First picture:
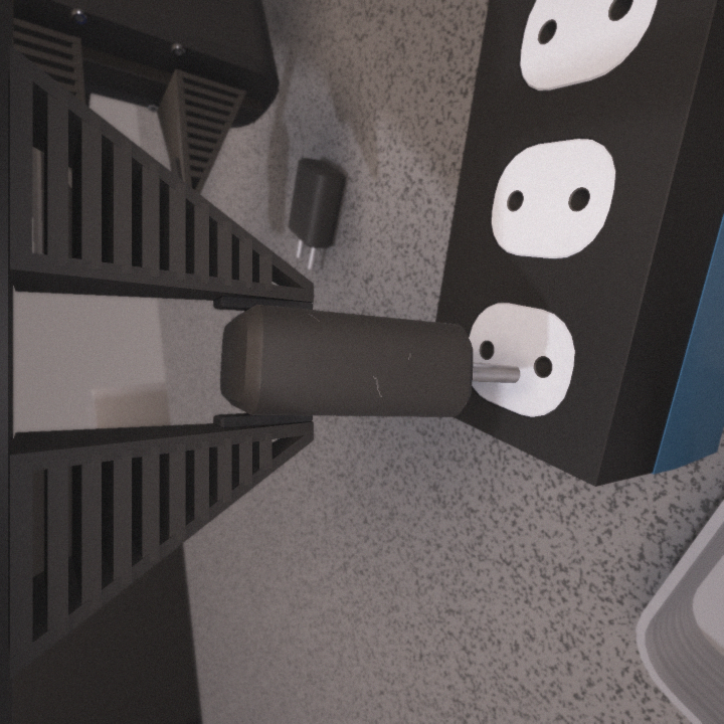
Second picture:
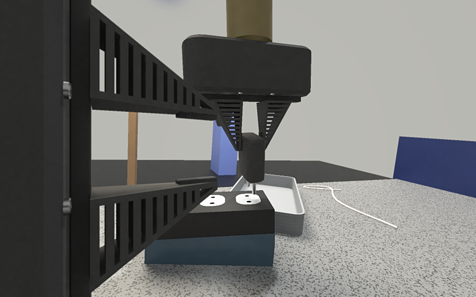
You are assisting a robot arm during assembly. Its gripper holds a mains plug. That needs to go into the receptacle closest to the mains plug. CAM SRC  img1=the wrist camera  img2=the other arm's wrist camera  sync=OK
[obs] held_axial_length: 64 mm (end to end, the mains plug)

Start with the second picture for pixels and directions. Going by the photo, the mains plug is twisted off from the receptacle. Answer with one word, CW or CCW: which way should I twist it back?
CW
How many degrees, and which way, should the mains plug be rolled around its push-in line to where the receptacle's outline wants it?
14.1° clockwise.
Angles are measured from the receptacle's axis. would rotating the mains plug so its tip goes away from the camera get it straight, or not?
no
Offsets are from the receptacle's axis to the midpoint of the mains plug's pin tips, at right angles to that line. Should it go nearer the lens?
Yes
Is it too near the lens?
No
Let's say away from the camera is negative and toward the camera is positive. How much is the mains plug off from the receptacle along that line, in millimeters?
-2.0 mm
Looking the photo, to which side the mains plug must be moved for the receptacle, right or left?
Left
